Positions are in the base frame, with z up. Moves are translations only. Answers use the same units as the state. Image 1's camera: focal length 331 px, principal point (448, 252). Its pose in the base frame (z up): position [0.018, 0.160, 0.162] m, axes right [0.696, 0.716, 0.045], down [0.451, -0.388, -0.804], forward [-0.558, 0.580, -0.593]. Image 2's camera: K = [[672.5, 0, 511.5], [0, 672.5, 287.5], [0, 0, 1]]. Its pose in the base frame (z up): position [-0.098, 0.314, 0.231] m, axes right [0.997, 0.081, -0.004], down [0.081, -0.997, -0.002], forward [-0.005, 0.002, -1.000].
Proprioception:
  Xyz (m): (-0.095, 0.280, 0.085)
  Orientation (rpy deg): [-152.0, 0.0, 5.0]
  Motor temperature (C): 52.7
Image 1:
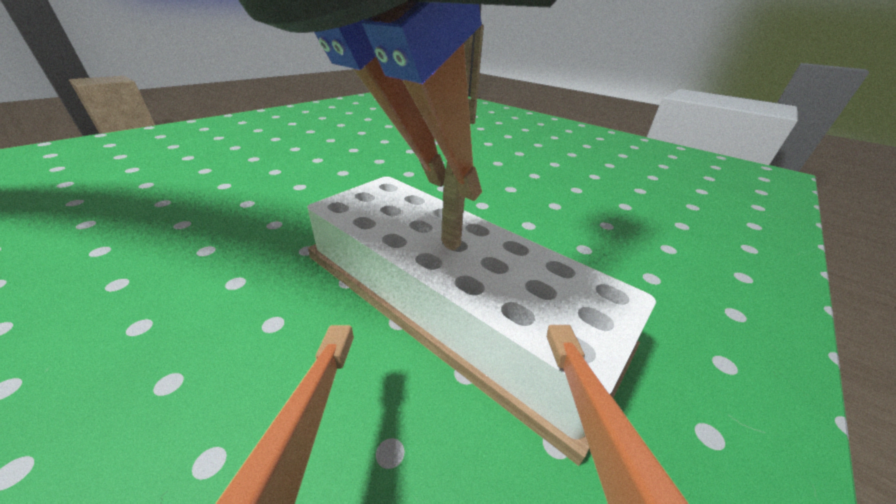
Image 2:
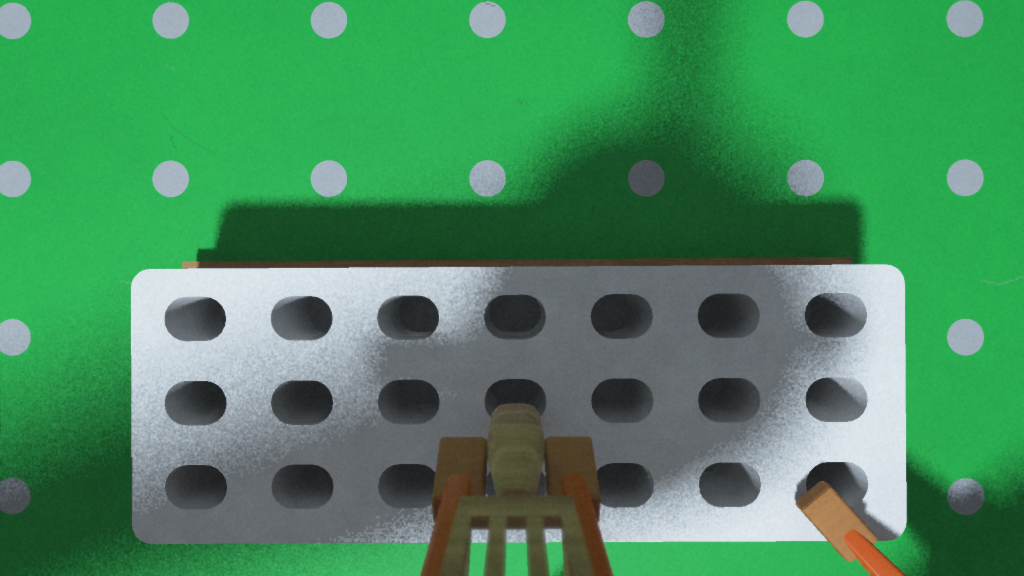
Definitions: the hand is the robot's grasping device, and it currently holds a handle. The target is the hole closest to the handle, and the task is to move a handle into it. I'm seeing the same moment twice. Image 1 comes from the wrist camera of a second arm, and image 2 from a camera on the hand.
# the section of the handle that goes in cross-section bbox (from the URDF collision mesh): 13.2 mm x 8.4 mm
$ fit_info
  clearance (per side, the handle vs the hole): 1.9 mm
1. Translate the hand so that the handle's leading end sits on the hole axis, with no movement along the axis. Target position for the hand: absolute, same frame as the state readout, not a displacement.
(-0.095, 0.284, 0.085)
